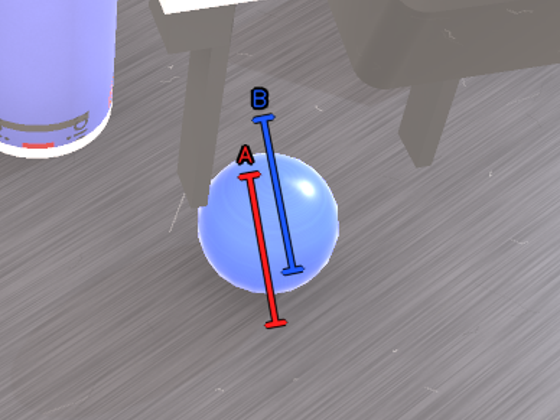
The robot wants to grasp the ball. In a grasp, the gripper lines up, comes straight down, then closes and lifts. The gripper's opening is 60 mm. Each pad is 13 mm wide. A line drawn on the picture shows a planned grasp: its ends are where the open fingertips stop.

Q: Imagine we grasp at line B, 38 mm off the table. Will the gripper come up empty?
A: Yes.
